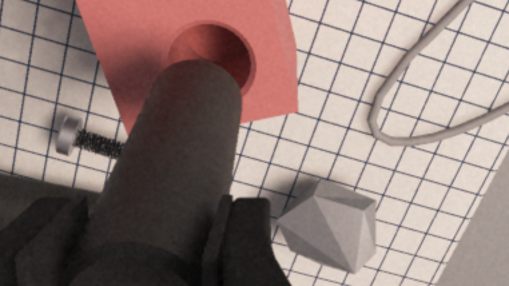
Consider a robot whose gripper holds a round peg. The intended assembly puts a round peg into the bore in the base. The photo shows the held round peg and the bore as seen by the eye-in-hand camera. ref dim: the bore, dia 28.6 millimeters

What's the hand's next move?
It's lined up and straight, so guide it straight in.
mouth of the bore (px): (208, 66)
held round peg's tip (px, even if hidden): (197, 100)
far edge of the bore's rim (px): (197, 102)
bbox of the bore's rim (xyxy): [167, 25, 250, 104]
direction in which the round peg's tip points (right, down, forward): [0.00, -0.45, 0.89]
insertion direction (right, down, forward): [0.00, -0.45, 0.89]
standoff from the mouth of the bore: 28 mm
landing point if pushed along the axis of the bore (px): (207, 66)
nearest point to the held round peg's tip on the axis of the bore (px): (198, 99)
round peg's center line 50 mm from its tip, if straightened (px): (170, 186)
